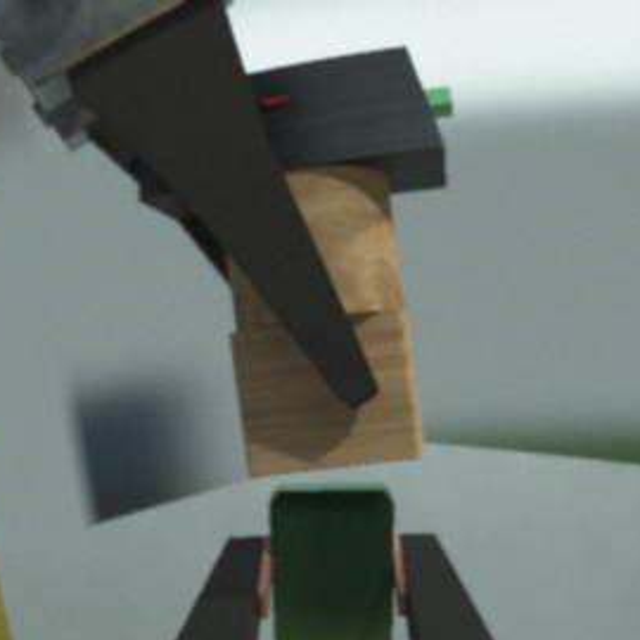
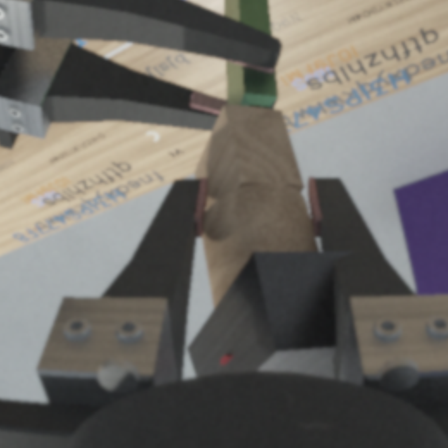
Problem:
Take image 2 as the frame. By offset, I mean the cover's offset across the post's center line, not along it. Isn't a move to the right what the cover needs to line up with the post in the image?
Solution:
Yes

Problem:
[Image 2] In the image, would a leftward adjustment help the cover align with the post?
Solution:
No

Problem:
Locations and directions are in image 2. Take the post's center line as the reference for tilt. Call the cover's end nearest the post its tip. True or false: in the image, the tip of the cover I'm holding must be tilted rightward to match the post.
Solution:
True

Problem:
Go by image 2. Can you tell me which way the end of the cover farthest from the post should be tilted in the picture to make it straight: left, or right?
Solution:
Left

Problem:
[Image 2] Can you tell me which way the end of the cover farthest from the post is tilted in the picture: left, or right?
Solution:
Right

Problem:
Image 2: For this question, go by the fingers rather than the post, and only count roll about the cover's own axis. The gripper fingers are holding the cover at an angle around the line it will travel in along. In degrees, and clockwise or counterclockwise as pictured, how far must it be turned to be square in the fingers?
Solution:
21 degrees, counterclockwise

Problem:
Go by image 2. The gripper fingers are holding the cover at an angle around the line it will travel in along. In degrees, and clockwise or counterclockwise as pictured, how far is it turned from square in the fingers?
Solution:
21 degrees, clockwise

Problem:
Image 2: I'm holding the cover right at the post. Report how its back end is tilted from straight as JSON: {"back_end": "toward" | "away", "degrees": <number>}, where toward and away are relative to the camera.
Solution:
{"back_end": "toward", "degrees": 5}

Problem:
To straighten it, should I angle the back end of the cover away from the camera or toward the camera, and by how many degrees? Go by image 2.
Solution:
Away from the camera, 5 degrees

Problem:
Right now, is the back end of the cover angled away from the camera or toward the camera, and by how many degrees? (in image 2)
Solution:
Toward the camera, 5 degrees

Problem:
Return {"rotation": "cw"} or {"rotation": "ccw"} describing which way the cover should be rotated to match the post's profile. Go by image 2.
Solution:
{"rotation": "ccw"}

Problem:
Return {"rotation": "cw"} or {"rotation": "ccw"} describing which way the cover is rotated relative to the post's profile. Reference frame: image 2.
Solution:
{"rotation": "cw"}
